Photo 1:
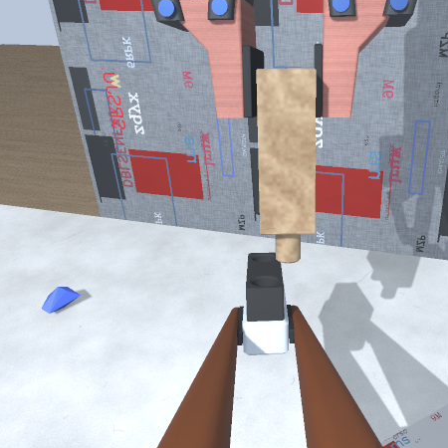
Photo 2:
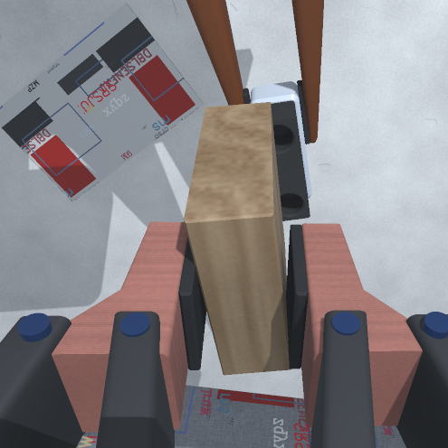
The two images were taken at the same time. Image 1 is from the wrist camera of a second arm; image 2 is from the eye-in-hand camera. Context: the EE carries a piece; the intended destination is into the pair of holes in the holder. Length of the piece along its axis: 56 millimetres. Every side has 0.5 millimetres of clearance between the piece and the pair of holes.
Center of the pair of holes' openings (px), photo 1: (264, 268)
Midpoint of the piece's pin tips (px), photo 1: (288, 247)
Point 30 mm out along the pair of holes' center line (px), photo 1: (262, 186)
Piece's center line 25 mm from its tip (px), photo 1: (288, 172)
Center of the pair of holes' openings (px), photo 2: (284, 174)
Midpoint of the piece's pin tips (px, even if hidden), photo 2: (250, 160)
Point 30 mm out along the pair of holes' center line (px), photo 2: (288, 234)
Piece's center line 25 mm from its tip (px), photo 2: (248, 213)
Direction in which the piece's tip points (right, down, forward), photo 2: [-0.05, -0.64, 0.77]
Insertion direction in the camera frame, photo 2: [-0.05, -0.64, 0.76]
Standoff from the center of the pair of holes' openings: 12.1 mm
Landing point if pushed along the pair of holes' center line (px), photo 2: (250, 139)
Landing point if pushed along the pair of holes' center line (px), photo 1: (289, 281)
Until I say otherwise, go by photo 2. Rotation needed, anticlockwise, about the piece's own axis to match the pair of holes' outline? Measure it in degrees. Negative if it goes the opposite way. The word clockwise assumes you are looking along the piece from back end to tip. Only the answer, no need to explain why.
4
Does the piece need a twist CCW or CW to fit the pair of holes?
It needs a 4° twist CCW.
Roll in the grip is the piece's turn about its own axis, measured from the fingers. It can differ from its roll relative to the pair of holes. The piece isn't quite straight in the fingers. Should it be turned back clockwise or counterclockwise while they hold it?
It should be turned back clockwise, 7 degrees.
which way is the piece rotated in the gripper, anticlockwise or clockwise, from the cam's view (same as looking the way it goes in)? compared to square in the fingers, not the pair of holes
anticlockwise
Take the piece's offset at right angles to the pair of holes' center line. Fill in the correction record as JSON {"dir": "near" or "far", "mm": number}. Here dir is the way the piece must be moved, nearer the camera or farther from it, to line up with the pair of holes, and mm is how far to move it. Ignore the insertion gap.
{"dir": "far", "mm": 12.3}
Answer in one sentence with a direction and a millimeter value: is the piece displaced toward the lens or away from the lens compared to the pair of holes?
It is displaced 12.3 mm toward the lens.
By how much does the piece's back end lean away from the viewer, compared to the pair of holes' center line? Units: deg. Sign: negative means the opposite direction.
0
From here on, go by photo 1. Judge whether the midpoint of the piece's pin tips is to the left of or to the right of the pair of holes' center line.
Right
